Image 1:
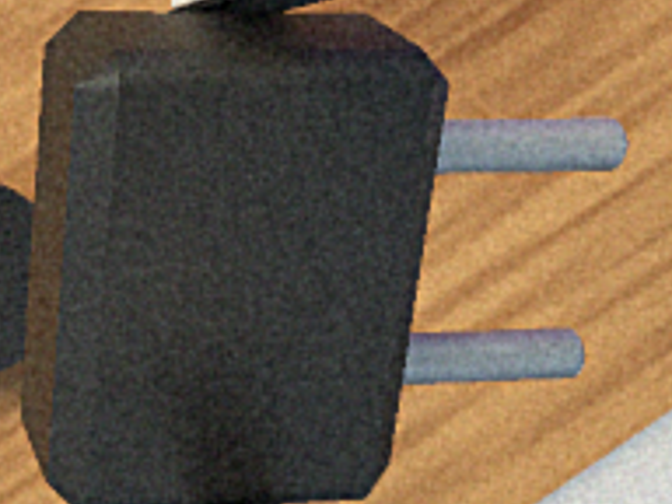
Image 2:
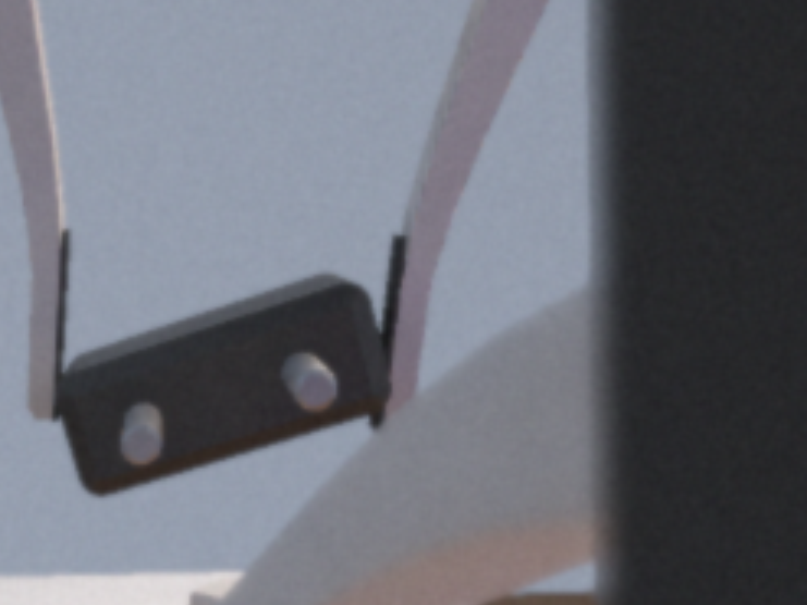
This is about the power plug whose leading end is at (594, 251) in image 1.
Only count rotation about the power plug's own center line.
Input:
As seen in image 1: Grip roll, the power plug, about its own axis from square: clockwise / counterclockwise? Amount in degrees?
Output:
20 deg clockwise
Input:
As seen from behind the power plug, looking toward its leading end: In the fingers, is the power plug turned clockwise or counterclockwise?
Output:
Clockwise
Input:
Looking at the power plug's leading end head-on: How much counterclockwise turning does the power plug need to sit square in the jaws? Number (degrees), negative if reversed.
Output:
-20
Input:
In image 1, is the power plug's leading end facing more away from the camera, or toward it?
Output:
Away
